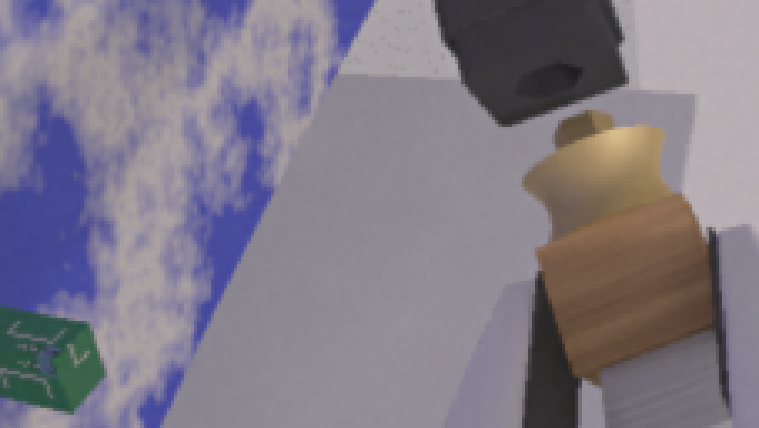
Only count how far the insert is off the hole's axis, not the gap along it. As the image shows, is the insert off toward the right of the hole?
Yes
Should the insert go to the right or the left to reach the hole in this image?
The left
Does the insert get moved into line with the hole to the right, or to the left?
left
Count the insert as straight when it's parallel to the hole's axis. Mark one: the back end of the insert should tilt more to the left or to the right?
left
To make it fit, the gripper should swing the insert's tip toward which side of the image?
Right
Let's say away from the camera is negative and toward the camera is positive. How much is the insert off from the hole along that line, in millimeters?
-5 mm
